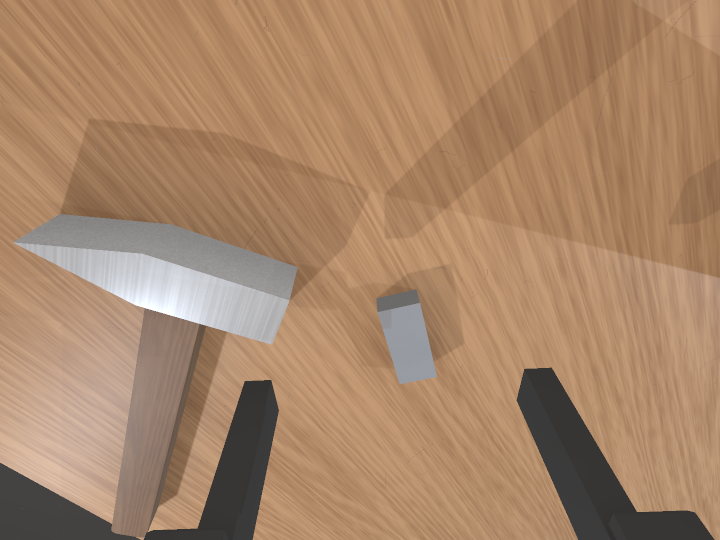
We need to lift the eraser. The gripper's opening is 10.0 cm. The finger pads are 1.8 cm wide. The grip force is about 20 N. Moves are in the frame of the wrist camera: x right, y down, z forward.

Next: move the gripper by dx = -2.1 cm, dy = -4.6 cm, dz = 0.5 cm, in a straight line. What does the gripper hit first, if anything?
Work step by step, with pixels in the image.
Path of the gripper's tip: (396, 389) to (346, 277)
Height above the table: 4.3 cm to 1.5 cm
After 3.3 cm, a finger hits the hammer at (222, 329).
Answer: The hammer

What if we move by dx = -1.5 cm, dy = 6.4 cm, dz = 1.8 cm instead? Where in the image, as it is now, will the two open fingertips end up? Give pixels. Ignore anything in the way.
(251, 521) and (469, 513)

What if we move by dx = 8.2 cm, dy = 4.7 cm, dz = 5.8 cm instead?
(444, 444) and (623, 437)
